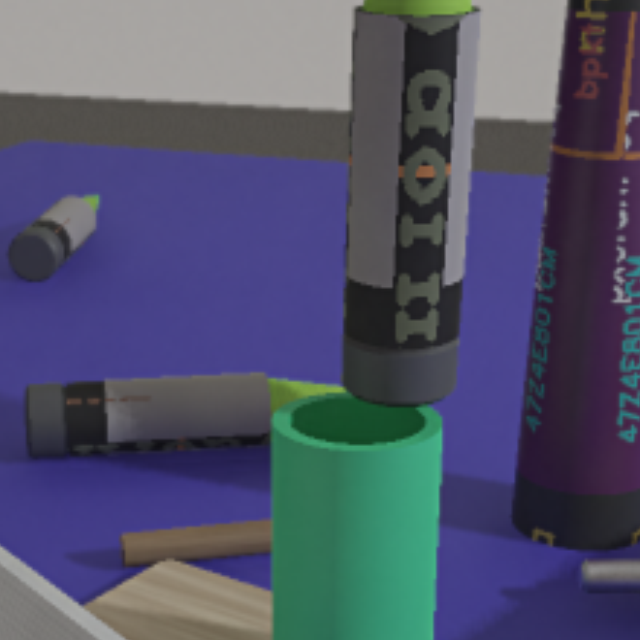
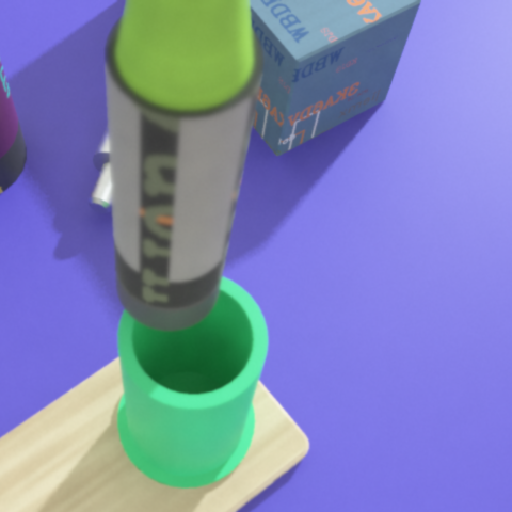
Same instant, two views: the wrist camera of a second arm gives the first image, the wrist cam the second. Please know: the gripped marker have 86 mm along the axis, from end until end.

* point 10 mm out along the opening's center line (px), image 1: [358, 348]
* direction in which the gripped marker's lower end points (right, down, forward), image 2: [-0.08, 0.42, 0.91]
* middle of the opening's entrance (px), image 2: [192, 337]
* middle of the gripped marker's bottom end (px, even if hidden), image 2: [167, 286]
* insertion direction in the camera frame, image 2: [-0.05, 0.41, 0.91]
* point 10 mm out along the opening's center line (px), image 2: [195, 308]
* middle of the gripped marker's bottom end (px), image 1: [397, 389]
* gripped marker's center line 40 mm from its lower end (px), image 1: [412, 93]
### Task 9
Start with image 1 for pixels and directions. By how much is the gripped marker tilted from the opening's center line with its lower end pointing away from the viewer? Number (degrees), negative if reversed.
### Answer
1
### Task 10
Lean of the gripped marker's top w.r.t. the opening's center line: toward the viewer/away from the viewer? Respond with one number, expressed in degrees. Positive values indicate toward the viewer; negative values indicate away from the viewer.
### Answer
1
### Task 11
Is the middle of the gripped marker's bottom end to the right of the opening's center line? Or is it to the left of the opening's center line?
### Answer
right
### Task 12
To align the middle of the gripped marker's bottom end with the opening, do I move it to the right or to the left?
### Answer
left
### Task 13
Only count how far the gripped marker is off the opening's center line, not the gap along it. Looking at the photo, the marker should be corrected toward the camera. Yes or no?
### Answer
Yes
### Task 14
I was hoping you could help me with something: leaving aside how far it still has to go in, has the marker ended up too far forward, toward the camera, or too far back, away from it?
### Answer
back
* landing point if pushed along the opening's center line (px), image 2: [167, 292]
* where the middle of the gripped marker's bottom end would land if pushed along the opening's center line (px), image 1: [397, 404]
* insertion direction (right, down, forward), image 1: [0.02, 0.93, 0.37]
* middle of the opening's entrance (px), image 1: [356, 419]
